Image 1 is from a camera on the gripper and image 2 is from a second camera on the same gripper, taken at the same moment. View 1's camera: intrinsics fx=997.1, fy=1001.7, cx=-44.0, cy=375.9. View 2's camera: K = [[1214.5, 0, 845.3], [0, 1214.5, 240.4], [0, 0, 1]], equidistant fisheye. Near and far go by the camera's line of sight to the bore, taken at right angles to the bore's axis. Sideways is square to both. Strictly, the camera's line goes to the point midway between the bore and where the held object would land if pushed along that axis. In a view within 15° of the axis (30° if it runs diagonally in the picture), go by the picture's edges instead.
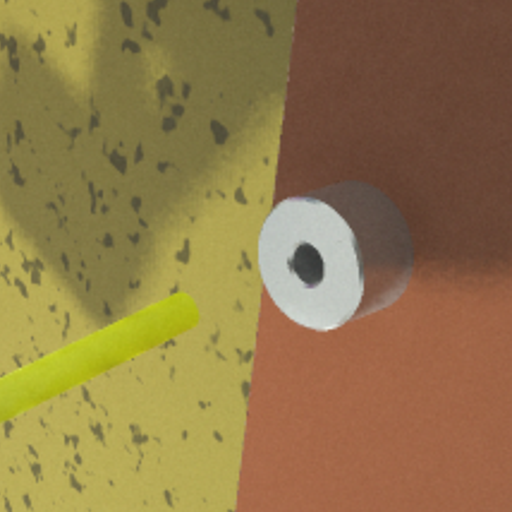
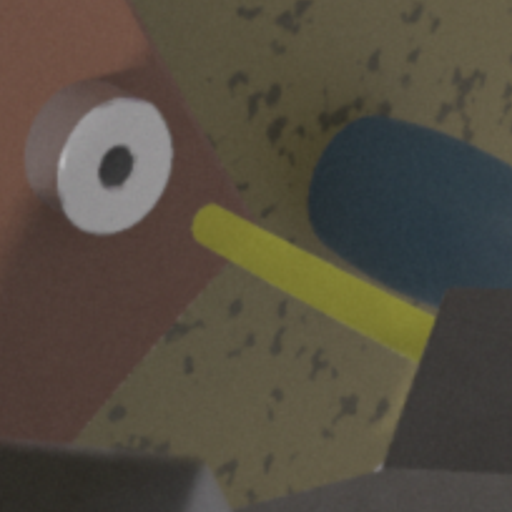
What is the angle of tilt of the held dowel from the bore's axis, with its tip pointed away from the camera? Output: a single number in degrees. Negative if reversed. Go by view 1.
-2
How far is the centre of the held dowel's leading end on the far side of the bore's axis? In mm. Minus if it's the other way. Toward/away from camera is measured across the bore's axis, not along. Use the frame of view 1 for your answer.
-0.2
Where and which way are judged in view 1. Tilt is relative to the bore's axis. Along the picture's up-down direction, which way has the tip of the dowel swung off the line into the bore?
Upward
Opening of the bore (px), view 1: (305, 265)
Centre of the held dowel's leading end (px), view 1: (186, 309)
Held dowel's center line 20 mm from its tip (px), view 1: (39, 381)
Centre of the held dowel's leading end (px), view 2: (209, 224)
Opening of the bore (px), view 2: (118, 168)
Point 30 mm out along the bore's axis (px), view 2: (277, 260)
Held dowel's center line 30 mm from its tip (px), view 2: (390, 321)
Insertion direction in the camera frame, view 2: [-0.88, -0.34, 0.33]
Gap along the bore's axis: 18.6 mm
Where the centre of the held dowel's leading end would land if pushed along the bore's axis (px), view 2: (116, 169)
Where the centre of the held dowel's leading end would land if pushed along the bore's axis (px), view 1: (307, 265)
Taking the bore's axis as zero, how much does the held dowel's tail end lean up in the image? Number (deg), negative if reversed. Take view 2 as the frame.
1
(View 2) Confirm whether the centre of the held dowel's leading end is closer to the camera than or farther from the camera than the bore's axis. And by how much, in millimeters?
Closer, 0.1 mm
